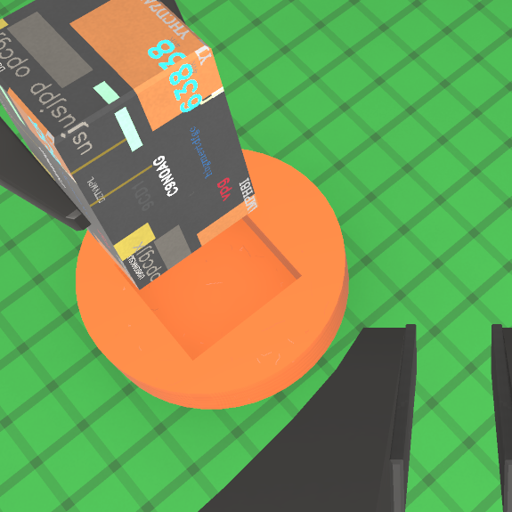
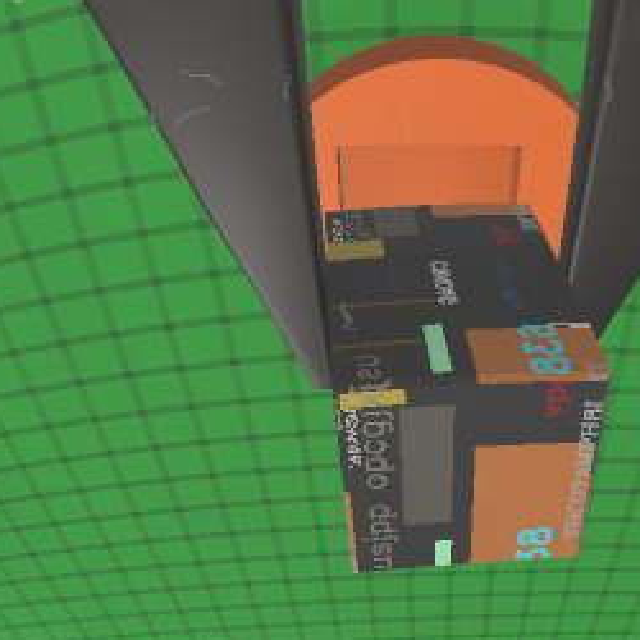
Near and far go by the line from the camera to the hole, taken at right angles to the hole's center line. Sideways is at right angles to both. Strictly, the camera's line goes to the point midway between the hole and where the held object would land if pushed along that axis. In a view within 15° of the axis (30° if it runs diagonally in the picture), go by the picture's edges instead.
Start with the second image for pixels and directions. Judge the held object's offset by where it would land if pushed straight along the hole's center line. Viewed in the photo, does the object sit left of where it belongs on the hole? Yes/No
Yes
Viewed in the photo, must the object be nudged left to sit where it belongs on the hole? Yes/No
No
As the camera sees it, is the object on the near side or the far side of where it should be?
the near side
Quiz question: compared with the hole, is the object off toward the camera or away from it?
Toward it
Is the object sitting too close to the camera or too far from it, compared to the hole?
Too close
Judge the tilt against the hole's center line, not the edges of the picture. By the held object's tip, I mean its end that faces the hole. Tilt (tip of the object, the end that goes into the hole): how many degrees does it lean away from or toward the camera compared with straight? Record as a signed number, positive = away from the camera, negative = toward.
6°
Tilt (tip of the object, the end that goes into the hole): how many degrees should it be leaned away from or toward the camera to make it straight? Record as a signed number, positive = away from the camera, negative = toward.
-6°
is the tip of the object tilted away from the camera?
yes
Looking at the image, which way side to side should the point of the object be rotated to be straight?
Right
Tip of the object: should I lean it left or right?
Right.
